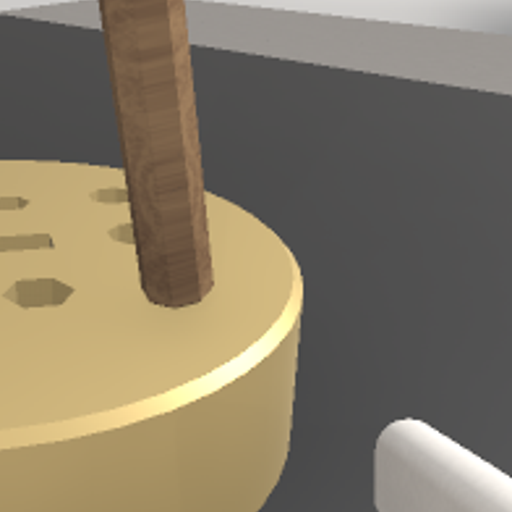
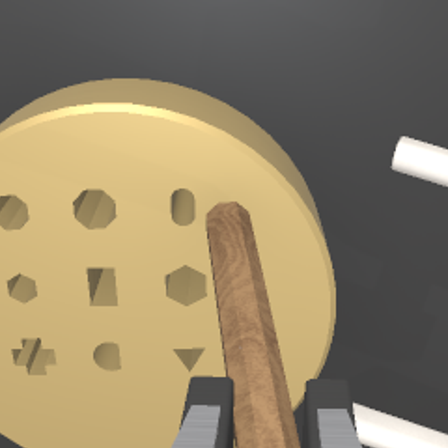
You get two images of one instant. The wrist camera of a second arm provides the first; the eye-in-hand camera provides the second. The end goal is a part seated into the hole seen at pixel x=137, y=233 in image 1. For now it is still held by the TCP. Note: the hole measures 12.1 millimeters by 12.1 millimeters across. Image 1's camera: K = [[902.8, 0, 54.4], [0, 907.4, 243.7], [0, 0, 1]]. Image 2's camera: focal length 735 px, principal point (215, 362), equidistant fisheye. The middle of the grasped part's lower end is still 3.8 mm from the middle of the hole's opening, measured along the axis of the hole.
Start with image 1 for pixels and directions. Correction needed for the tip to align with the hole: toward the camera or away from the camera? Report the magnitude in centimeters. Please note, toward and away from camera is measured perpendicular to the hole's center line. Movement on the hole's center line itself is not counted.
away, 3.66 cm

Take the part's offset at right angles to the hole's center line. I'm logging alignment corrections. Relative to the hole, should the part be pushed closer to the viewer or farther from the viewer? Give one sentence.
It should be pushed farther from the viewer.

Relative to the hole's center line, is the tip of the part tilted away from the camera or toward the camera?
away

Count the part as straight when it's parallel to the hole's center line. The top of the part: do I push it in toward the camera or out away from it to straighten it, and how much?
Out away from the camera, 8 degrees

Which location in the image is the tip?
(177, 291)

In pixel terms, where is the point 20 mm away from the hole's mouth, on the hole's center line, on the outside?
(138, 143)

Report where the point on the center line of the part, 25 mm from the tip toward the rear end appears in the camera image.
(161, 162)

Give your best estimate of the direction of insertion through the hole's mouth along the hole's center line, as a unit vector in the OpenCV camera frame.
[0.02, 0.93, 0.38]

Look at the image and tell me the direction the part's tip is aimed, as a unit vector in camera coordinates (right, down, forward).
[0.17, 0.86, 0.49]

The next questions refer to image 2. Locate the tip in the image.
(227, 218)

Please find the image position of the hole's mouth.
(94, 209)

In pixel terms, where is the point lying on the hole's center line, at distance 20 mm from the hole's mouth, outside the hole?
(81, 238)

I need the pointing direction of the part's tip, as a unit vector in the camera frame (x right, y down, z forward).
[-0.08, -0.69, 0.72]

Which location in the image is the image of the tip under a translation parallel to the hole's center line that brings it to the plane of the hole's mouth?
(227, 213)

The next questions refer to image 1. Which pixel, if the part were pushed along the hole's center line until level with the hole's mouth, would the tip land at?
(177, 310)
